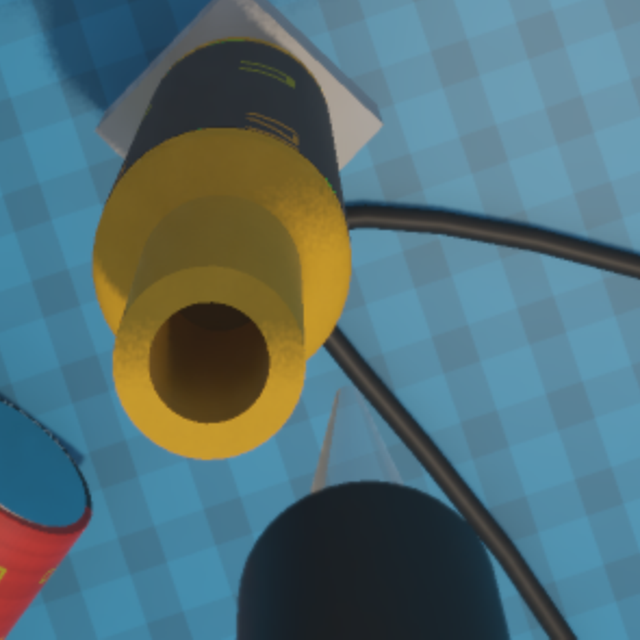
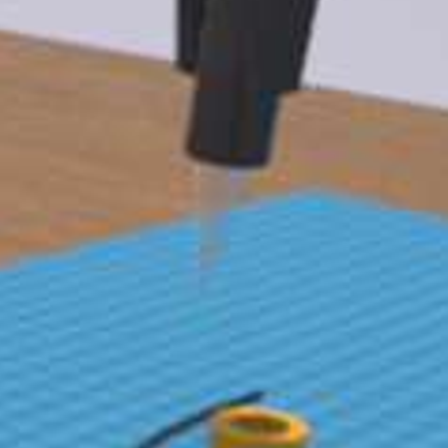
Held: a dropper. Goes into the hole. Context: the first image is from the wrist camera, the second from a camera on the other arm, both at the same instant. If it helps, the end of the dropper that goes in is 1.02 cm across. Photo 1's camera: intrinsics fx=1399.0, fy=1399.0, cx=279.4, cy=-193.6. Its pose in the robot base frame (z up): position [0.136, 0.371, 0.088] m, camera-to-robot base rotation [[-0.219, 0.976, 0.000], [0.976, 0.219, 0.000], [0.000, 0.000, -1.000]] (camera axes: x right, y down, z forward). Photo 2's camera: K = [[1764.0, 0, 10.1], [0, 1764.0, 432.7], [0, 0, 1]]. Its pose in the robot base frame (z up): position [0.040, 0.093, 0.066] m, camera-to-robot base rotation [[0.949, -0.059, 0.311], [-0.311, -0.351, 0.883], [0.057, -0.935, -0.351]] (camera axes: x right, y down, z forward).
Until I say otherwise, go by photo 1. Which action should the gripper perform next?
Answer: Tilt the dropper's tail end 5.4° closer to the camera, pivoting on its leading end. Shift the dropper 12 mm left and 7 mm farther from the camera. Then guide it straight in.
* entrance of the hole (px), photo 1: [209, 362]
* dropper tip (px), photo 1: [348, 397]
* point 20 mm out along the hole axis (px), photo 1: [196, 458]
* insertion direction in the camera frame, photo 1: [0.00, 0.00, 1.00]
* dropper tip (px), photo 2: [203, 287]
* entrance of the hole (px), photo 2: [259, 424]
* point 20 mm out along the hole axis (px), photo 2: [270, 323]
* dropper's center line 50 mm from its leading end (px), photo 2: [250, 19]
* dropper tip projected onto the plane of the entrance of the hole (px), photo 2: [191, 408]
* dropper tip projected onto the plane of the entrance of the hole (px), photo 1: [335, 290]
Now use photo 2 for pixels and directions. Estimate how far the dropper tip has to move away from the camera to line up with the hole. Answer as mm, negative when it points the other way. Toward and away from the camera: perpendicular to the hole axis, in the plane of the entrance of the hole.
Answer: -5
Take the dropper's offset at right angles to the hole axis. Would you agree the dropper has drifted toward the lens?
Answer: No
